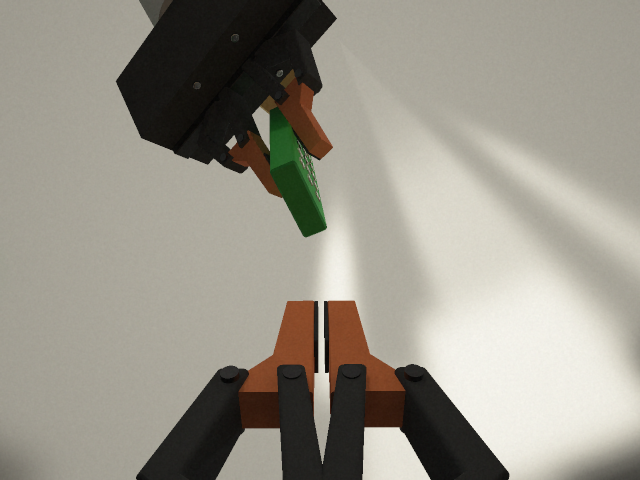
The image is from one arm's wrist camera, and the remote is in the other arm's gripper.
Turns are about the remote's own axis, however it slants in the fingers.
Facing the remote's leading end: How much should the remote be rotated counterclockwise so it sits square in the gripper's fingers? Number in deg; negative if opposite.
23

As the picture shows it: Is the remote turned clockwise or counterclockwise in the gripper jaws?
Clockwise

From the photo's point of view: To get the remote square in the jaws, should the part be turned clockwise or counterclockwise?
Counterclockwise

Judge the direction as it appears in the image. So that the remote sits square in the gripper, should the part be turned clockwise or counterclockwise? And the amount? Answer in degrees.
Counterclockwise, 23°
